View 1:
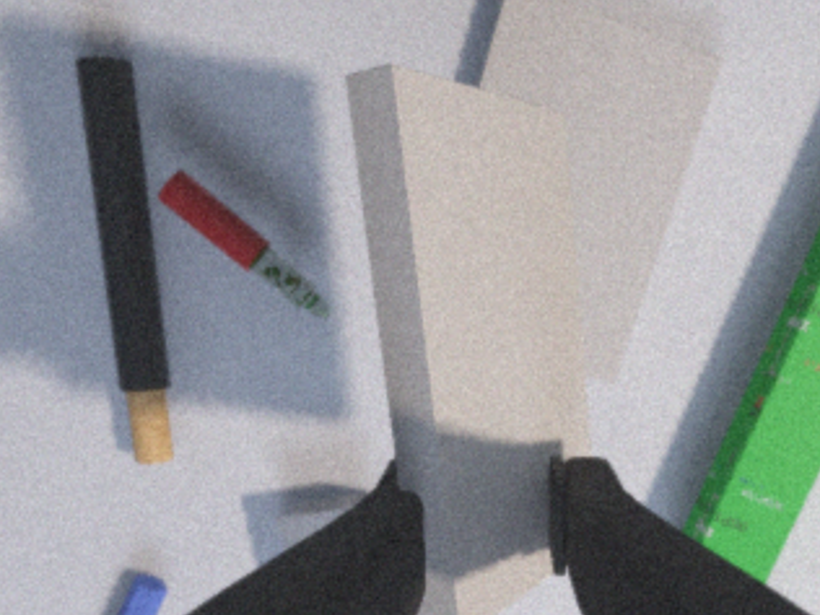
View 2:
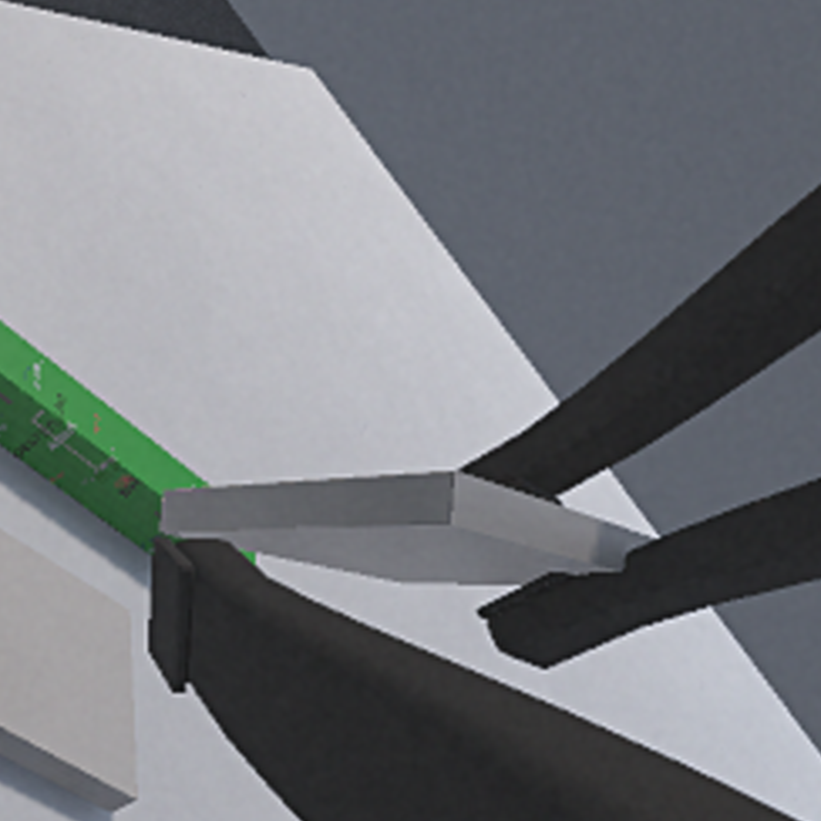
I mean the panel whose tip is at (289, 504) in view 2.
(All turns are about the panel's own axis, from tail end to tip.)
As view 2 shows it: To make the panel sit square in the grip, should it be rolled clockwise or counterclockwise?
counterclockwise
